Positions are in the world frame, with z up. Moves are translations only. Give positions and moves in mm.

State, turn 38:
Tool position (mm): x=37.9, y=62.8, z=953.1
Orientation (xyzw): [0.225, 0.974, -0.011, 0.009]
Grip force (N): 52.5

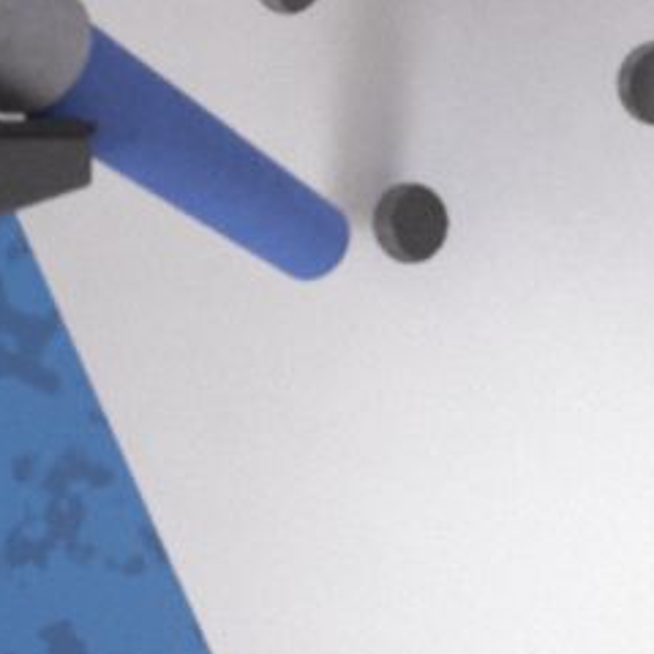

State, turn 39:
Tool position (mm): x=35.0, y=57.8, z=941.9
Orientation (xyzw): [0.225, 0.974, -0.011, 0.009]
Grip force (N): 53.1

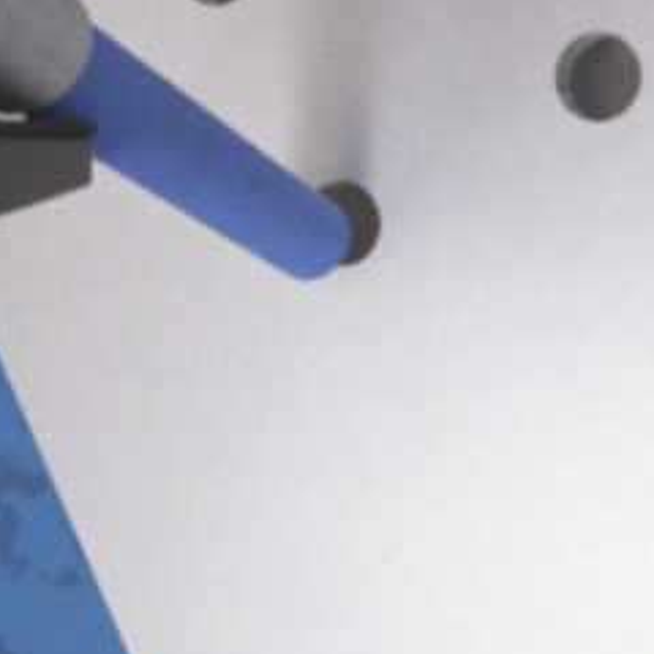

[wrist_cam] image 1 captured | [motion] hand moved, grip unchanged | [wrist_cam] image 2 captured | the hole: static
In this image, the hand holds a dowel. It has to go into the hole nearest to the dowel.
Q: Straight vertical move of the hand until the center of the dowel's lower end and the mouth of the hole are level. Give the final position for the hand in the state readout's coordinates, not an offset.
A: x=35.0, y=57.8, z=938.5

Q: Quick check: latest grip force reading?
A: 53.1 N
